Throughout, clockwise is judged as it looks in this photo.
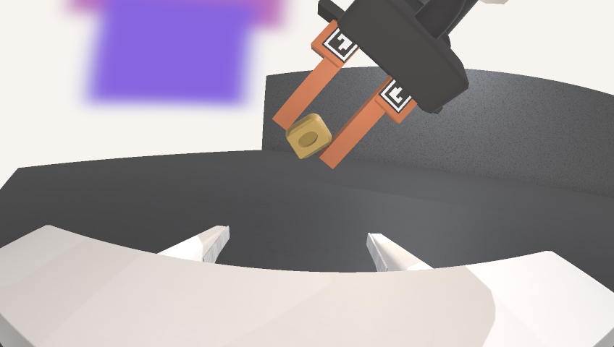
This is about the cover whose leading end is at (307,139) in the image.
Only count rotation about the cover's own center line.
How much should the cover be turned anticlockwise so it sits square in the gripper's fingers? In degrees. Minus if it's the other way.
+17
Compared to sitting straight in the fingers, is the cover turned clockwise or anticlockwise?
clockwise
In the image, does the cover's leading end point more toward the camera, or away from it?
toward
